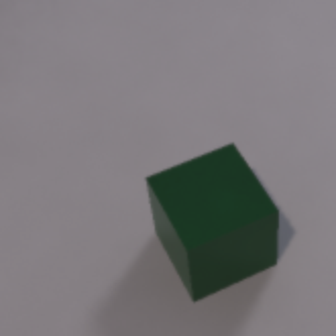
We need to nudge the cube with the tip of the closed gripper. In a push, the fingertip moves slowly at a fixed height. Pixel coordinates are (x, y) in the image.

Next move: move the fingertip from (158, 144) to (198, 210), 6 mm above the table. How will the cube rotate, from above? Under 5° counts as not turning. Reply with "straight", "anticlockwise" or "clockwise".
straight
